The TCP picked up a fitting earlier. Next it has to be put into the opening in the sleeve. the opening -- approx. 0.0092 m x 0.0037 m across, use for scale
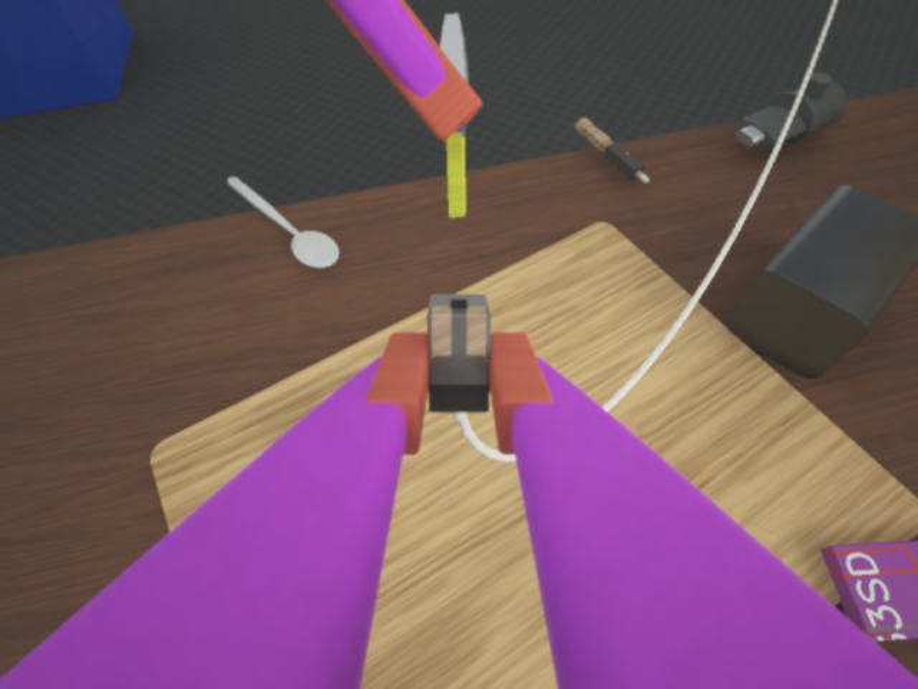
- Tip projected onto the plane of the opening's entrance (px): (457,292)

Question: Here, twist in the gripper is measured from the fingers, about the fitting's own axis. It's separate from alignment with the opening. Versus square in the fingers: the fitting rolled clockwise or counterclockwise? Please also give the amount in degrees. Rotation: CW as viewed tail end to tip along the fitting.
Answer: Clockwise, 4 degrees
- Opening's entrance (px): (458,303)

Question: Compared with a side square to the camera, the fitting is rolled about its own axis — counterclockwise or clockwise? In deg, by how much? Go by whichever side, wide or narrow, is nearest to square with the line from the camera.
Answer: Clockwise, 4 degrees
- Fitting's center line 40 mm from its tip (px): (453,27)

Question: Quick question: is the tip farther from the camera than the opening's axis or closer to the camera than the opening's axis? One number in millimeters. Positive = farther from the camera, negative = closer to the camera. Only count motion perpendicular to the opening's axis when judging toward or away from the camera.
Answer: 11.4
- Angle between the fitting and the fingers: 40 degrees
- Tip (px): (457,214)
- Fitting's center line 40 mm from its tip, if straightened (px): (457,29)

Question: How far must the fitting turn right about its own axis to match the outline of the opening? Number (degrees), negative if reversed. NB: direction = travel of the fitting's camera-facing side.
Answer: 4

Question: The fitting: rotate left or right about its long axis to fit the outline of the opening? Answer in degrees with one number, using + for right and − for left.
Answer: 4
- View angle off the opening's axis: 76 degrees
